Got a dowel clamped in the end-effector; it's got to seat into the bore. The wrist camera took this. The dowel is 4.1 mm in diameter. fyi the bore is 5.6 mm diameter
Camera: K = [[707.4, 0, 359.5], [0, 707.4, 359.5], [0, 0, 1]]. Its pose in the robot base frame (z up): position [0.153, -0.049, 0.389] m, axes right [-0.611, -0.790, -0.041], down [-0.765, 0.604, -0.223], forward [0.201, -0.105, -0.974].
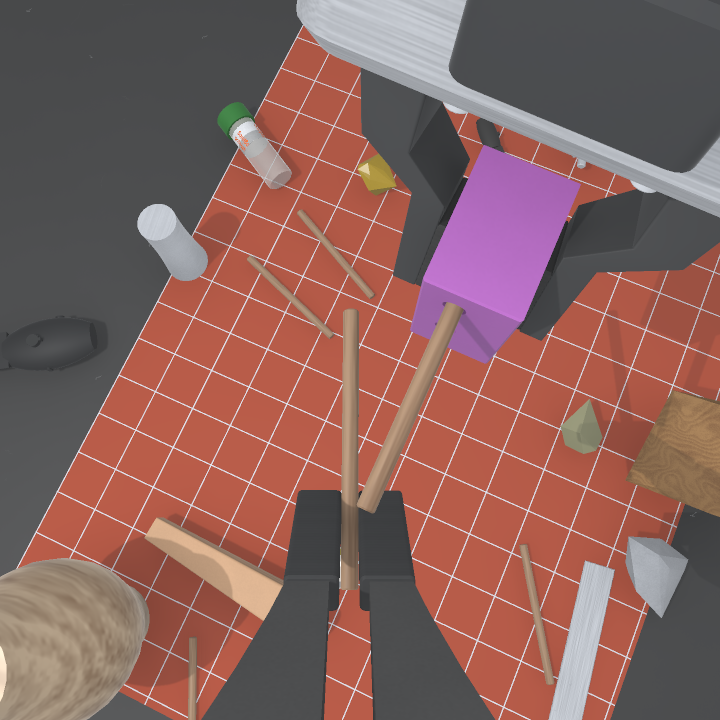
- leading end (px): [351, 310]
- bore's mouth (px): [445, 327]
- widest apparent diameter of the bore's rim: 23 px
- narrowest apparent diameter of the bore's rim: 6 px
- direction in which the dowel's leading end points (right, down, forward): [0.00, -0.95, 0.30]
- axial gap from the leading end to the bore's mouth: 2.8 mm
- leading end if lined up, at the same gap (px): [440, 338]
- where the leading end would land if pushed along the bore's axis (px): [355, 301]

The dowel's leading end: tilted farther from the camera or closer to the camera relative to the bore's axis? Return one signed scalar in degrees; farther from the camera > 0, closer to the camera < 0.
+8.1

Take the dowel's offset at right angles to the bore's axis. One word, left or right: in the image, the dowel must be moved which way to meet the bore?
right

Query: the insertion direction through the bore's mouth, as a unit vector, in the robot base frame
[0.47, -0.88, 0.01]

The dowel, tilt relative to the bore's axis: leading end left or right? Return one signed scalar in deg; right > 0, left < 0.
-23.7

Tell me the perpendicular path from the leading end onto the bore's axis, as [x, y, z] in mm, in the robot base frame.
[-21.6, -11.4, 10.1]

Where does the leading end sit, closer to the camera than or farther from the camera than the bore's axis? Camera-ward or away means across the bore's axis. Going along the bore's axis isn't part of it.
farther

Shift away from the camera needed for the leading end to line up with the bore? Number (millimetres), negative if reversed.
-12.7

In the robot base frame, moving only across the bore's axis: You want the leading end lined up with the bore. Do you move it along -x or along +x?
-x
